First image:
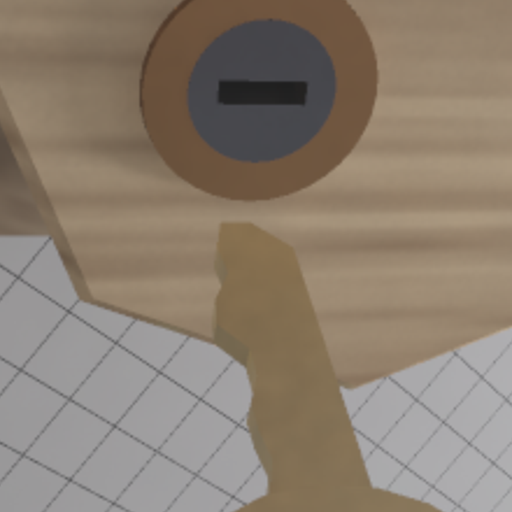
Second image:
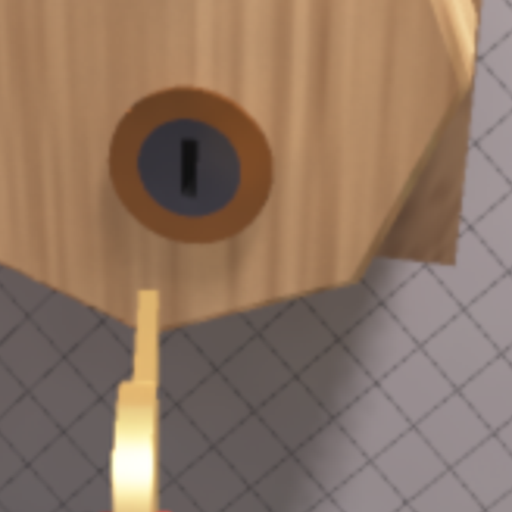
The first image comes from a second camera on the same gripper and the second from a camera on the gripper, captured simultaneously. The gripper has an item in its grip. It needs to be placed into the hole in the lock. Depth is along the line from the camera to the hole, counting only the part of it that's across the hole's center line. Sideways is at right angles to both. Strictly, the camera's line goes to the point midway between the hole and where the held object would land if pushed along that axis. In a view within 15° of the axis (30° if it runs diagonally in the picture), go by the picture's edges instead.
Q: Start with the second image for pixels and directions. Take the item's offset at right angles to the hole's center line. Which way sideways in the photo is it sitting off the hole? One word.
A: right

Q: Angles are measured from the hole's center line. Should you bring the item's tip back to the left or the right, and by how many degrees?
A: The right, 12°

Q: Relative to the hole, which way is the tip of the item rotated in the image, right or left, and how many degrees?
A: Left, 12 degrees

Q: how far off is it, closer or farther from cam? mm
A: farther, 7.3 mm
